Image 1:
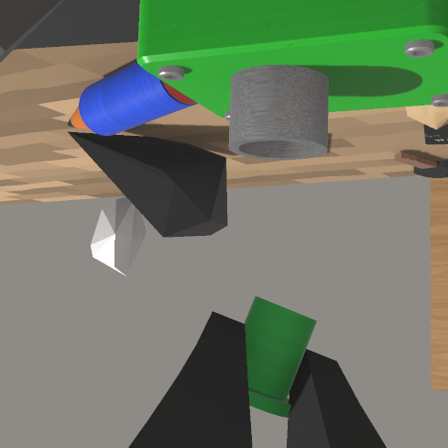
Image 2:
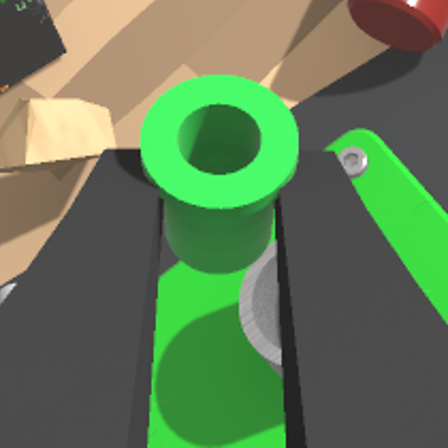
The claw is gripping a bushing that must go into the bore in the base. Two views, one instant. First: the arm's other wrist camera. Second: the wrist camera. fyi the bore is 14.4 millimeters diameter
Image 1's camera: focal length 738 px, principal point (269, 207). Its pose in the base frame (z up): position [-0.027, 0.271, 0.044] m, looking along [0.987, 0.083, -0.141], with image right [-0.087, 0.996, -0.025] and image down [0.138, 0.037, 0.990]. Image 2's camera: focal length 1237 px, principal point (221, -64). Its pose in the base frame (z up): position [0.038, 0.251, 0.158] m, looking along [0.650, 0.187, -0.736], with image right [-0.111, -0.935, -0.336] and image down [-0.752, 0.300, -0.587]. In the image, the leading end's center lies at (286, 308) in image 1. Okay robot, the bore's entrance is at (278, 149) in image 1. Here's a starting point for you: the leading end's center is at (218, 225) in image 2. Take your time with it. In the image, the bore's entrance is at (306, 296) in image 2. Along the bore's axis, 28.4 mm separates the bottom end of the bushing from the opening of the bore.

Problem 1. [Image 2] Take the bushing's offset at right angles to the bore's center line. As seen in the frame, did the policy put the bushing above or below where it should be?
Below

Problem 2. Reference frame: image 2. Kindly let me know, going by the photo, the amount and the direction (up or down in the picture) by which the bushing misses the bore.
Down, 2.9 mm

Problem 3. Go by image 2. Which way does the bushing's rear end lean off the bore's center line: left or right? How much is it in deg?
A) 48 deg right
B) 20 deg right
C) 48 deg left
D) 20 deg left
B

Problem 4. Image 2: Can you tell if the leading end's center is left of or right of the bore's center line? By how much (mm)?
left, 1.4 mm

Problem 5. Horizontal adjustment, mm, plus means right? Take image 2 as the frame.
1.4 mm

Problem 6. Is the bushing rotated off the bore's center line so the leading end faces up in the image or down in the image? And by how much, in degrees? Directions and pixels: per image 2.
down, 5 deg

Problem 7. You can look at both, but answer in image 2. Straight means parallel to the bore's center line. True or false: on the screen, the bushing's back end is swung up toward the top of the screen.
True

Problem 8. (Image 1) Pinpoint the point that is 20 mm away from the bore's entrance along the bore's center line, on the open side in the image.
(275, 260)

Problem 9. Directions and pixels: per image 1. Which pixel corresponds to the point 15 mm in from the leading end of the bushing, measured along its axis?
(253, 391)

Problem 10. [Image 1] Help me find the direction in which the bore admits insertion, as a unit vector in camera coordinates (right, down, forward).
[0.03, -0.99, 0.14]

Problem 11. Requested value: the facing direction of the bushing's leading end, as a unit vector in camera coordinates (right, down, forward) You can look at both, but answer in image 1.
[0.37, -0.92, 0.12]

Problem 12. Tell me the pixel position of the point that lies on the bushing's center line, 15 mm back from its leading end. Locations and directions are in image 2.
(219, 146)

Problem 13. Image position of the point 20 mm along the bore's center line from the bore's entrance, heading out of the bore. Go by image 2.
(255, 230)

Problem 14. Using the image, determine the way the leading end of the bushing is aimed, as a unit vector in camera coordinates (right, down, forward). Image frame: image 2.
[-0.01, 0.69, 0.73]

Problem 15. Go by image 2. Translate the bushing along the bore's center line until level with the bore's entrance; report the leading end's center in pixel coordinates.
(296, 320)

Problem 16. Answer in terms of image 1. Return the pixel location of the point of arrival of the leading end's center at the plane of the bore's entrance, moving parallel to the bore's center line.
(289, 146)
